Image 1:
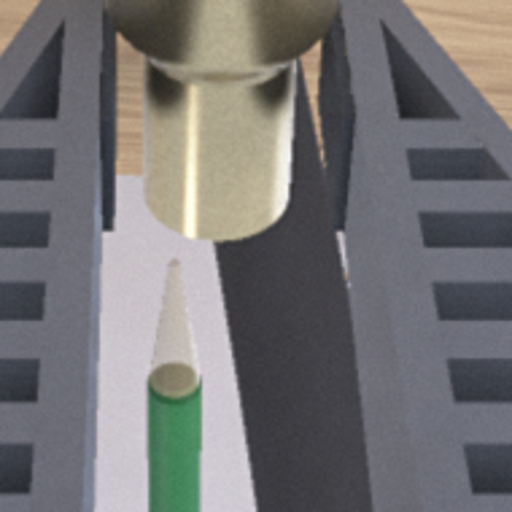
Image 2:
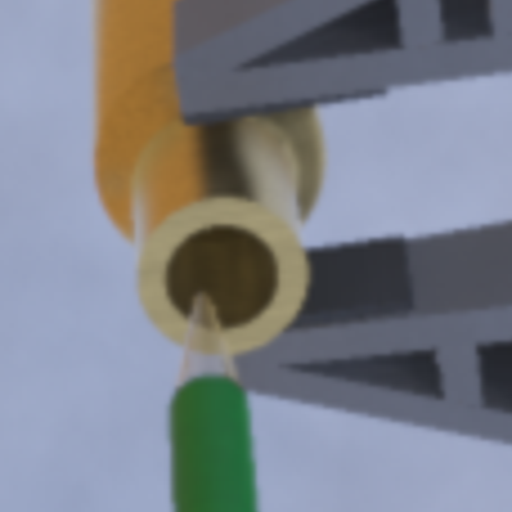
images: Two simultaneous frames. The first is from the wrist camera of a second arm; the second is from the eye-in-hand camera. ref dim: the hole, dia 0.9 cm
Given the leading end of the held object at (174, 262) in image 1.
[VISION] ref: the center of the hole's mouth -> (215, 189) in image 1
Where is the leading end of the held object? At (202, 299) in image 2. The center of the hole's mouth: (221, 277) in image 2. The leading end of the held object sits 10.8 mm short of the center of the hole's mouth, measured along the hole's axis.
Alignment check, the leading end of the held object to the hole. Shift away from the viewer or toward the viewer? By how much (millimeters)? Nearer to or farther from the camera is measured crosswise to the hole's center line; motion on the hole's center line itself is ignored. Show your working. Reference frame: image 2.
Image 2: tip at (202, 299), hole at (221, 277)
Image 1: tip at (174, 262), hole at (215, 189)
Let g be the gap along the axis, d the offset away from image 2's camera, and s the offset to the right in image 2
s ≈ -1.6 mm
In image 2 it looks 1.4 mm out along the axis: 0.43 g + 0.9 d + 0.01 s = 1.4
In image 1 it looks 7.1 mm out along the axis: 0.73 g - 0.08 d + 0.67 s = 7.1
Solving: g = 10.8 mm, d = -3.6 mm
Answer: 3.6 mm away
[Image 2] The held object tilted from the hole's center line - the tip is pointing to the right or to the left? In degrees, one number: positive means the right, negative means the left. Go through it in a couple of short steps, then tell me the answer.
Tip at (202, 299)
20 mm back along its center line: (210, 430)
If it were straight, that would be at (213, 427)
The difference has a component of 3.4 px to the left
At about 14.64 px/mm, that's 3.4 / 14.64 = 0.2 mm
Its back end leans asin(0.2 / 20) = 1° that way, so its tip points to the right
Answer: 1
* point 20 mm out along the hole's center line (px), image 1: (211, 340)
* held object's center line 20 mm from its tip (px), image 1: (174, 401)
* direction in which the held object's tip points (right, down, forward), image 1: [-0.01, -0.82, -0.58]
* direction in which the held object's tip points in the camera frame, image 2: [0.00, -0.58, 0.81]
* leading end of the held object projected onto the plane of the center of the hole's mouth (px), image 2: (197, 238)
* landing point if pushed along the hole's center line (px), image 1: (175, 178)
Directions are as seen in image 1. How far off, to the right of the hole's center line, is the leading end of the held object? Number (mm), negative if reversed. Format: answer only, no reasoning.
-3.7
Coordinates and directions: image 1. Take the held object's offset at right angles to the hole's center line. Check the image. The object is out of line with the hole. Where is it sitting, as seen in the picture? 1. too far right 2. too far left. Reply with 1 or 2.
2
